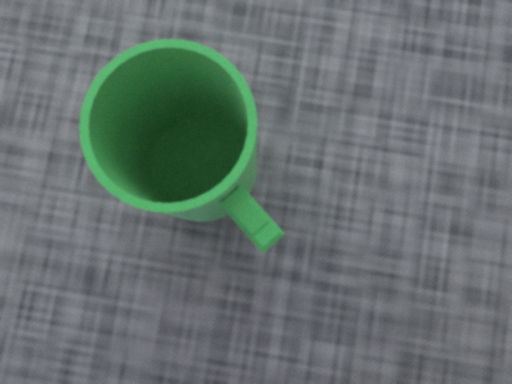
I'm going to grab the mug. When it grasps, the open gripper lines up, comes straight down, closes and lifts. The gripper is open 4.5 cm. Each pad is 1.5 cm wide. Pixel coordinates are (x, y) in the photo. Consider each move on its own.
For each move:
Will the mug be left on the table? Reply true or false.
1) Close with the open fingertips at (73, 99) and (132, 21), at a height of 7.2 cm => true
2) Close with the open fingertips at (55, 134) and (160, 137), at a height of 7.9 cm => false
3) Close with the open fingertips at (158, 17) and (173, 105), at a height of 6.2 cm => false
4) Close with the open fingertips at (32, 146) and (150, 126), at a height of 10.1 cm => true
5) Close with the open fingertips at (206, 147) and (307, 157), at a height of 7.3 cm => false
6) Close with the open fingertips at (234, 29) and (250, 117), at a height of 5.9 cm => true
